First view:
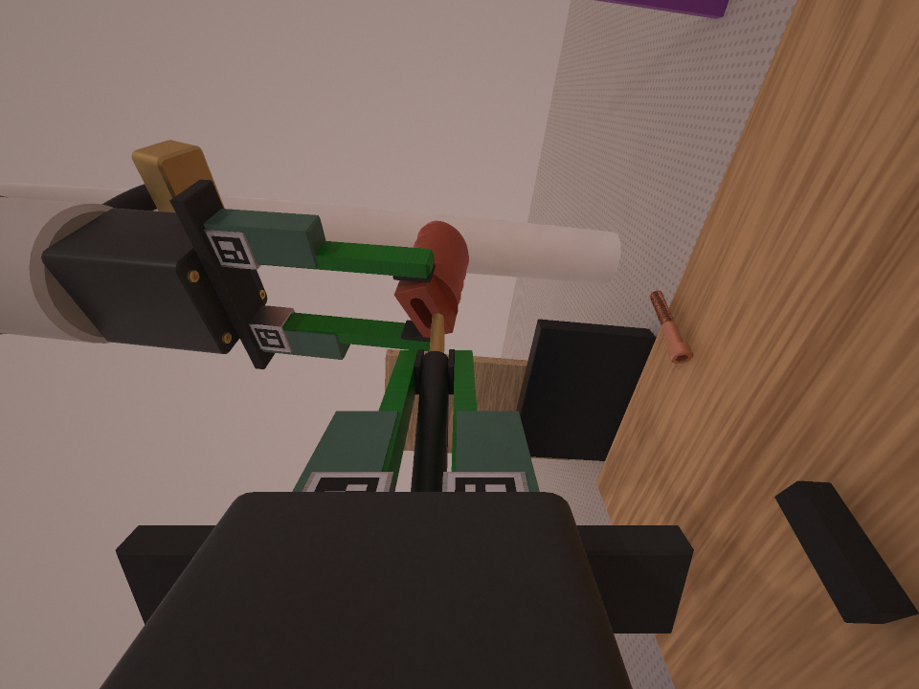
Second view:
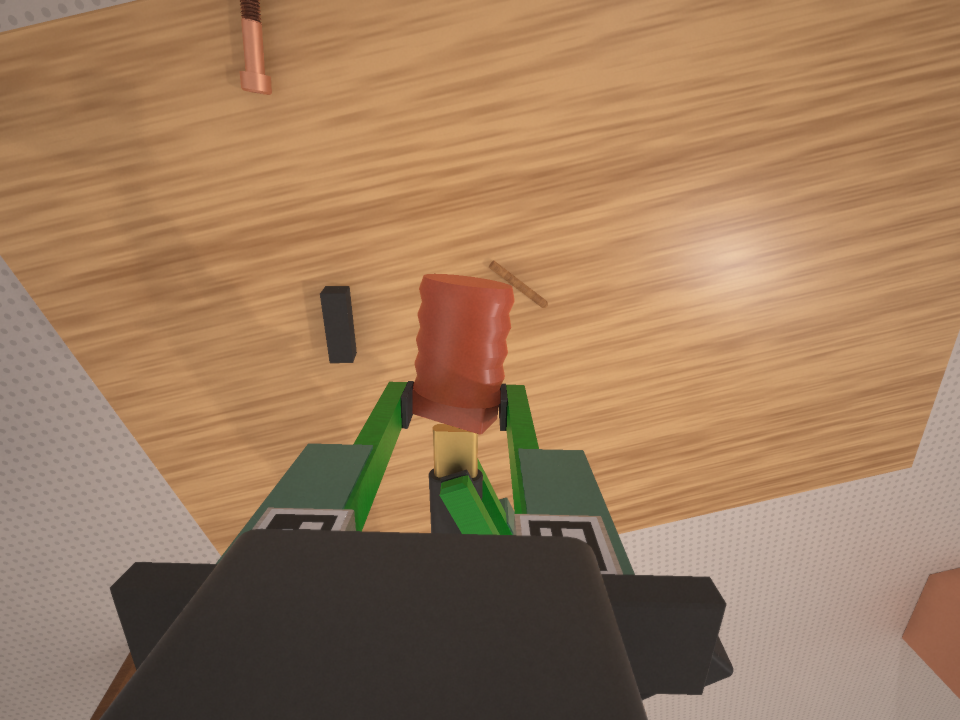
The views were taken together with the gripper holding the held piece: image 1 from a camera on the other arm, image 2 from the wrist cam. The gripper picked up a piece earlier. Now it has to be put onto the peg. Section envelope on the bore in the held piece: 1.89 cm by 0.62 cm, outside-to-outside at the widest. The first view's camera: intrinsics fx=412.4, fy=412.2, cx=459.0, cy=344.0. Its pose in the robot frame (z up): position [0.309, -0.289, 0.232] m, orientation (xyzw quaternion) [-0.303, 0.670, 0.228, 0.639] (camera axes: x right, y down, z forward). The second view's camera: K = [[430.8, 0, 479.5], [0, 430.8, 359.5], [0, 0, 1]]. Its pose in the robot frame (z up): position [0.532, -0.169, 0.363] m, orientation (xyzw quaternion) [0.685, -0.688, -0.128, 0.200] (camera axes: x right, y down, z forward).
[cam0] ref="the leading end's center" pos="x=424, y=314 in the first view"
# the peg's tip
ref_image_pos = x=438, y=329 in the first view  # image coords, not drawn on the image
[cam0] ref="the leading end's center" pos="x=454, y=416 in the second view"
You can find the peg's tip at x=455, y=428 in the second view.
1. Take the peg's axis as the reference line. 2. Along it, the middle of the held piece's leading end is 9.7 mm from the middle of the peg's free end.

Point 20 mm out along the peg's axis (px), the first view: x=440, y=299
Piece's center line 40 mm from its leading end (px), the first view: x=441, y=257
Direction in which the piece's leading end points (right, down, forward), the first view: [-0.15, 0.75, -0.65]
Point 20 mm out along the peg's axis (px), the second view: x=455, y=382
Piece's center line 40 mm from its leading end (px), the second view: x=465, y=306
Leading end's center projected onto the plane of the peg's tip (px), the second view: x=454, y=438
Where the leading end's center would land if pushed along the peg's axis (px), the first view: x=422, y=329
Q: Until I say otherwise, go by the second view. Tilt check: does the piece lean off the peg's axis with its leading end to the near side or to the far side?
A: Near side
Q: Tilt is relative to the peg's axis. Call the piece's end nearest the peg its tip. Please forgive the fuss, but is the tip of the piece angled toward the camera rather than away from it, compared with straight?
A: Yes
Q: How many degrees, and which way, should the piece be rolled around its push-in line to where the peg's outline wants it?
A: 24° counterclockwise.
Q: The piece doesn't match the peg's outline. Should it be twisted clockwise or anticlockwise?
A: anticlockwise
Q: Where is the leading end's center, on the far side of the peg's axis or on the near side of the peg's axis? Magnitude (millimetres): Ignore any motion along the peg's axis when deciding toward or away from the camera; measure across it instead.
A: Near side, 6.4 mm
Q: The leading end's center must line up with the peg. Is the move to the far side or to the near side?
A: Far side
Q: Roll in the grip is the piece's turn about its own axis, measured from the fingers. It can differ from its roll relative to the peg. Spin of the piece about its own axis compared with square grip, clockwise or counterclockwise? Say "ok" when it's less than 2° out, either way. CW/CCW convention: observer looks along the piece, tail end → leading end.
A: Clockwise
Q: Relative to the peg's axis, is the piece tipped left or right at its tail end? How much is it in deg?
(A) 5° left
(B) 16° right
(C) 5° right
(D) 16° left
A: C
